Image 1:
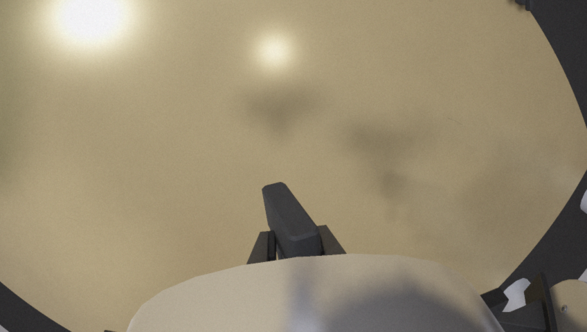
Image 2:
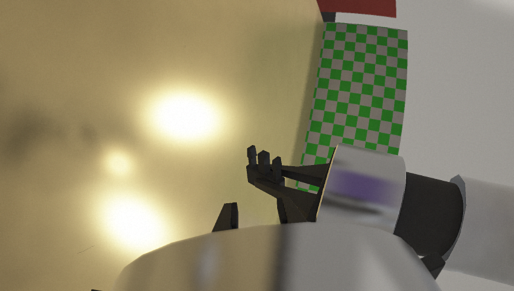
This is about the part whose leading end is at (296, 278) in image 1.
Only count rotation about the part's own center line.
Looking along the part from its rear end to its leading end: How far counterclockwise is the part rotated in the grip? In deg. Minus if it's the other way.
+16
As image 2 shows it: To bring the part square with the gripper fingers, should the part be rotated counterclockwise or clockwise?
counterclockwise
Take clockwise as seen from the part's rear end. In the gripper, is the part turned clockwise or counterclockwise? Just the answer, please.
counterclockwise
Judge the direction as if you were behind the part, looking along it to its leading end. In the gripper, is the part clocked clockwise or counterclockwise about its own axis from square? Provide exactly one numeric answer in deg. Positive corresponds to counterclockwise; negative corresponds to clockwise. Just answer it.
+16
